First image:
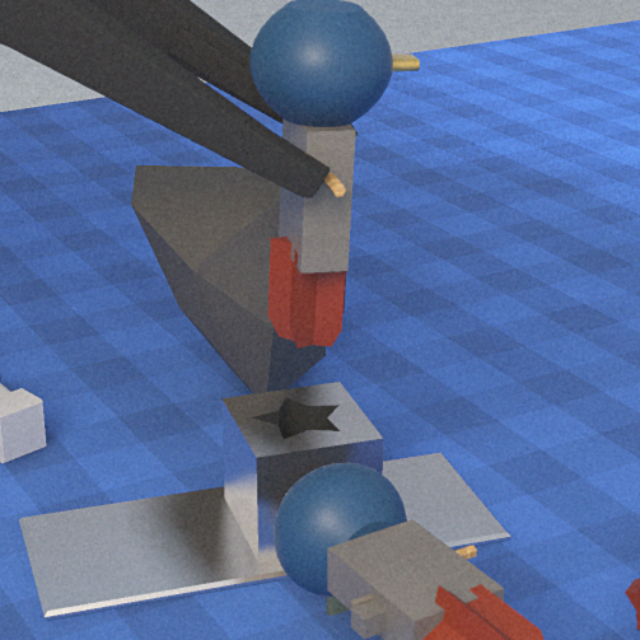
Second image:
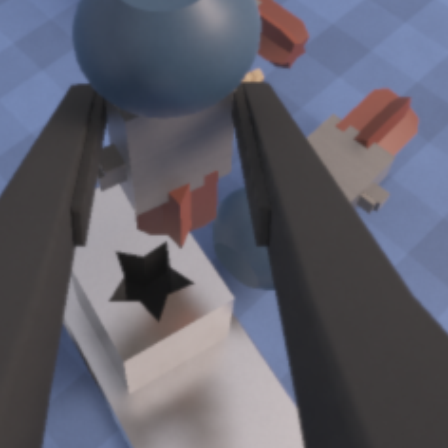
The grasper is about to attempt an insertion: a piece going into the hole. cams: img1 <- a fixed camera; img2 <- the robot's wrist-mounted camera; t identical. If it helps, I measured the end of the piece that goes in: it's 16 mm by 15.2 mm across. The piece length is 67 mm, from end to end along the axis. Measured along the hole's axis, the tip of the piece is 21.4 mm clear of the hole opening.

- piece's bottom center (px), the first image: [308, 338]
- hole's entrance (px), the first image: [300, 417]
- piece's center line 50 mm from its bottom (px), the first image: [319, 96]
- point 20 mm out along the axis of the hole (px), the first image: [299, 331]
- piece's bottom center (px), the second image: [175, 222]
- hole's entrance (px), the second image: [148, 279]
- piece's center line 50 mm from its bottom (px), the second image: [167, 60]
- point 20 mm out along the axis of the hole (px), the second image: [146, 240]
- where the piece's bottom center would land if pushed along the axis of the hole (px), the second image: [174, 265]
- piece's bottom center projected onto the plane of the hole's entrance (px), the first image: [308, 431]
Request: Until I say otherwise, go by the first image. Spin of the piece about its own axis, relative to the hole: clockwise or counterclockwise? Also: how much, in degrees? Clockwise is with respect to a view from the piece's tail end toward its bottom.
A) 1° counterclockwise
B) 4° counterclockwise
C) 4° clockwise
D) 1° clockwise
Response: C
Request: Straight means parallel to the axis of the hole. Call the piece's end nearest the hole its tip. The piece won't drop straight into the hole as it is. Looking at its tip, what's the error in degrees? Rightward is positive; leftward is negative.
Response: -3°
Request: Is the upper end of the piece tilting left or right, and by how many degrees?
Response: Right, 3 degrees
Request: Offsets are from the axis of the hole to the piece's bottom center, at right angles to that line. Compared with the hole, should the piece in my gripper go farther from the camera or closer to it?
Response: It should go farther from the camera.
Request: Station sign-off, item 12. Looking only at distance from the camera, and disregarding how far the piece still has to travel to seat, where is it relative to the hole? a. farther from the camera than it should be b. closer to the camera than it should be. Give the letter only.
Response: b
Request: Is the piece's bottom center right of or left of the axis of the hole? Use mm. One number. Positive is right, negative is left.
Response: 1.8
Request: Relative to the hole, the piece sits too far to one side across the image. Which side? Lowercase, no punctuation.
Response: right
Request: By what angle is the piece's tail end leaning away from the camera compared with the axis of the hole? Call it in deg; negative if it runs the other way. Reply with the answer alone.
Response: 1
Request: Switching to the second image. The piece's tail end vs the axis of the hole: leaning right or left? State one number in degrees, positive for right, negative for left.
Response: -2
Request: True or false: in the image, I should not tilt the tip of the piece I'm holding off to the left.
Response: False
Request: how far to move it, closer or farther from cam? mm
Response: closer, 3.2 mm
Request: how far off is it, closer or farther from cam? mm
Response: farther, 3.2 mm
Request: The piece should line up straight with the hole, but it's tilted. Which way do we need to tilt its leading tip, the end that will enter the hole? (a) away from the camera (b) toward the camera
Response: a
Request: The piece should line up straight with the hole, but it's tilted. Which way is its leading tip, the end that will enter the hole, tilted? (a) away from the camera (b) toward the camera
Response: b
